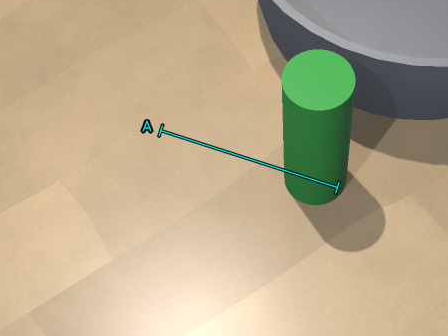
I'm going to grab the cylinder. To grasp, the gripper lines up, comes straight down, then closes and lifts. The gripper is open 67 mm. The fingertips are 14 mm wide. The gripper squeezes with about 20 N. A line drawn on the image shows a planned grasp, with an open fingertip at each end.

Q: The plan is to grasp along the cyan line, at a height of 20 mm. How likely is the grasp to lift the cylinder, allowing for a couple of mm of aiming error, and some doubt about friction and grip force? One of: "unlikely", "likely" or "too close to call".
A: unlikely
